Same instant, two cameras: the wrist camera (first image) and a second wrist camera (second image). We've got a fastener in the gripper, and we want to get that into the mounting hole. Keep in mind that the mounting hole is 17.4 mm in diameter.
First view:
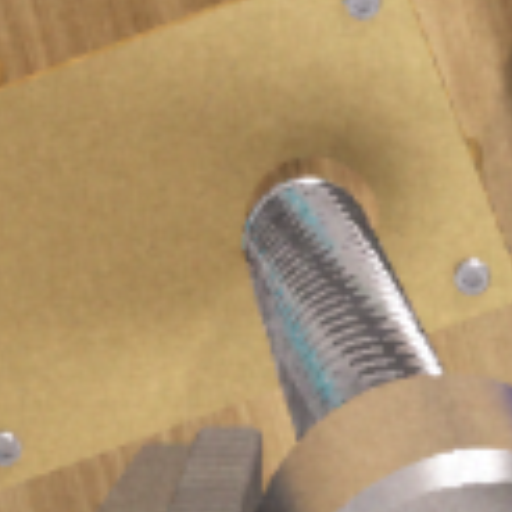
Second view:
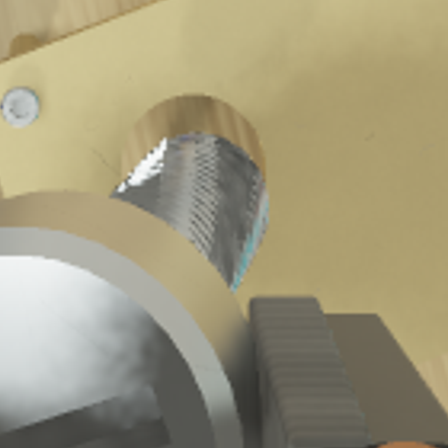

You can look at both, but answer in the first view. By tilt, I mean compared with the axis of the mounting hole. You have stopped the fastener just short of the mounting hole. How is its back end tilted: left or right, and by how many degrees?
Right, 13°
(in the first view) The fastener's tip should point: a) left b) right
b
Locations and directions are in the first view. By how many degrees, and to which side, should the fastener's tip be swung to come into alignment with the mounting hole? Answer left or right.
13 degrees, right
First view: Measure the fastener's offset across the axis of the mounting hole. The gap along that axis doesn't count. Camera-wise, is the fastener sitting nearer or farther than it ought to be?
nearer
